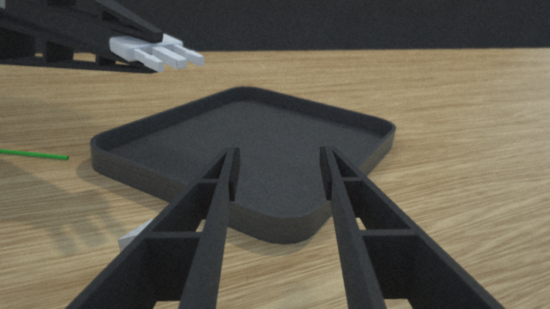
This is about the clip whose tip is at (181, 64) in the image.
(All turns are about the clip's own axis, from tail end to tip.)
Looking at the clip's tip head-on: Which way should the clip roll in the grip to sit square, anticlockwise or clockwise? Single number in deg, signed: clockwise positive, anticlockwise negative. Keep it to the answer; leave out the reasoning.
9
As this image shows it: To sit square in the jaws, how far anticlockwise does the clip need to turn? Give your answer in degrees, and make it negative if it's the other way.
-9
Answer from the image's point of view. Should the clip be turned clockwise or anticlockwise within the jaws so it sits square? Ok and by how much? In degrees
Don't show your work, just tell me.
9 degrees clockwise
